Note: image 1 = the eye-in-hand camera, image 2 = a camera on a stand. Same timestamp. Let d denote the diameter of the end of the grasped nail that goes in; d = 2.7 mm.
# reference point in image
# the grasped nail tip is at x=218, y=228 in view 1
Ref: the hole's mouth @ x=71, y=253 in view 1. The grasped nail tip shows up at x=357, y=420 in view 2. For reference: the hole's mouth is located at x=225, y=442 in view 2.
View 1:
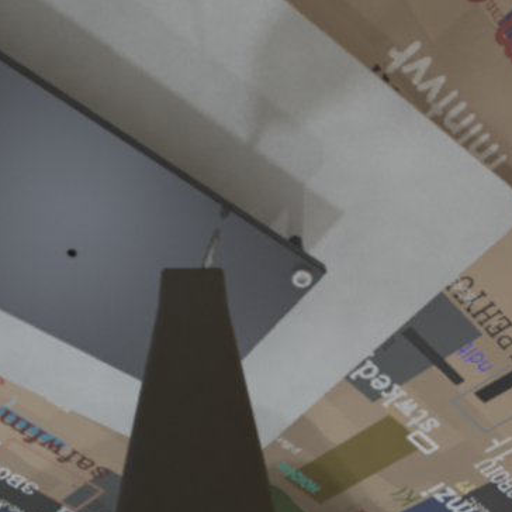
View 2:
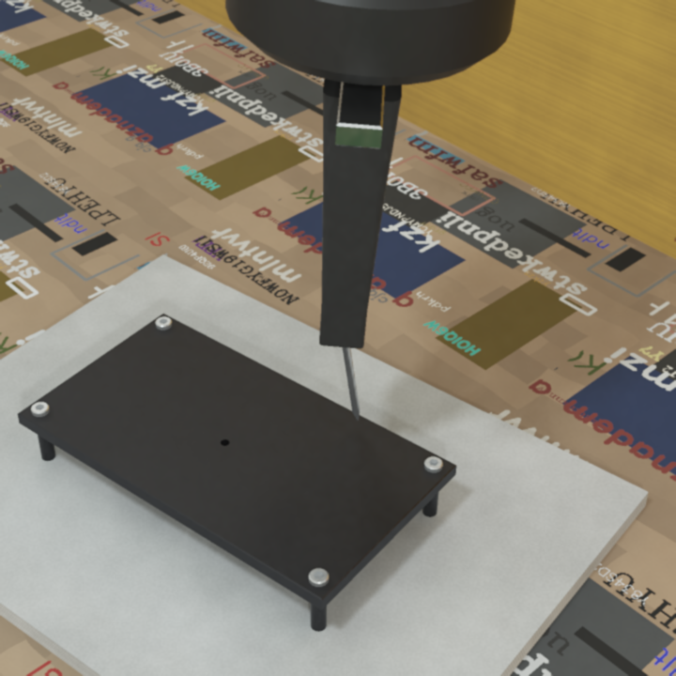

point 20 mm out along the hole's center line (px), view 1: x=56, y=291
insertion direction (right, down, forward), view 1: [0.01, -0.58, 0.81]
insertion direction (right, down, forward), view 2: [-0.01, 0.78, 0.63]
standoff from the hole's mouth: 2.8 mm
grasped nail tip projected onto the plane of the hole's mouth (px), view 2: x=357, y=426
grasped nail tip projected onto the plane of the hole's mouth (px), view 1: x=218, y=223
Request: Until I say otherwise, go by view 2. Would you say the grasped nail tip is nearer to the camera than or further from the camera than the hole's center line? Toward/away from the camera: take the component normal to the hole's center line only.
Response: further
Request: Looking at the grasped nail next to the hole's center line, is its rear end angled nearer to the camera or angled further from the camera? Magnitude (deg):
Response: further, 1°
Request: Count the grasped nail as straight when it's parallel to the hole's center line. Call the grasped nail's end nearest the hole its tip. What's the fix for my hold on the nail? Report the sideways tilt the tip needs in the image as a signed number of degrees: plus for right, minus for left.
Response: -8°
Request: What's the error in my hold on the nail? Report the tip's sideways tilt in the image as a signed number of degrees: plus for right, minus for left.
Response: 8°
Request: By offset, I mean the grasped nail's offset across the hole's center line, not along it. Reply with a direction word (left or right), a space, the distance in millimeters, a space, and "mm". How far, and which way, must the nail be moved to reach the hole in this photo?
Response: left 44.1 mm
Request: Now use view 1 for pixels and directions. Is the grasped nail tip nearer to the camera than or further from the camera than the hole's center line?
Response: nearer
